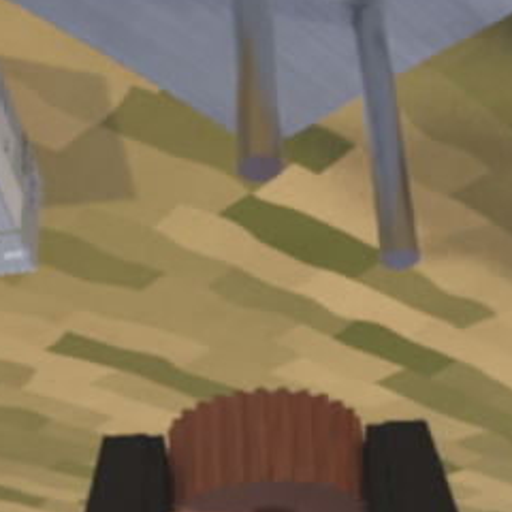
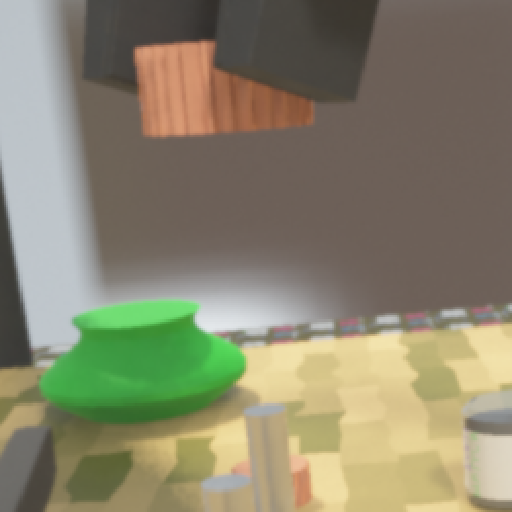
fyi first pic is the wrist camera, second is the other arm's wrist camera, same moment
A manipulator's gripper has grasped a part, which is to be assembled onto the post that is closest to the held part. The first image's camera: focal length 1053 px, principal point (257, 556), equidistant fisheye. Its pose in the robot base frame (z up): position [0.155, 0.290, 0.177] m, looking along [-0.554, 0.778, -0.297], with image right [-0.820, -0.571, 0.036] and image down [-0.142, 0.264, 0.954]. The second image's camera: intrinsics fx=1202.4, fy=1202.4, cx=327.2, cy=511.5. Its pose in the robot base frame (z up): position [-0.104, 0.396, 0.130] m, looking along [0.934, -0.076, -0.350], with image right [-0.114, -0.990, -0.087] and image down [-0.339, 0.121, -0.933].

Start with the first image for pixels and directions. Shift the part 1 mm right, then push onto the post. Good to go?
Yes. It's already straight, so go ahead.
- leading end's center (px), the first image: (264, 431)
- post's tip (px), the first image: (259, 168)
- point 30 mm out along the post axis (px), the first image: (268, 344)
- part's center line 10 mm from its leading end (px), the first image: (268, 504)
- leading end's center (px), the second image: (229, 128)
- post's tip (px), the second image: (264, 409)
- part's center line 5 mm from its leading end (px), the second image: (226, 93)
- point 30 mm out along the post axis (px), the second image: (243, 217)
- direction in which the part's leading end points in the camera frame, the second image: [0.07, 0.94, 0.34]
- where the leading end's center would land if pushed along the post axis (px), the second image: (260, 408)
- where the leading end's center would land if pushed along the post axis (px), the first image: (253, 168)
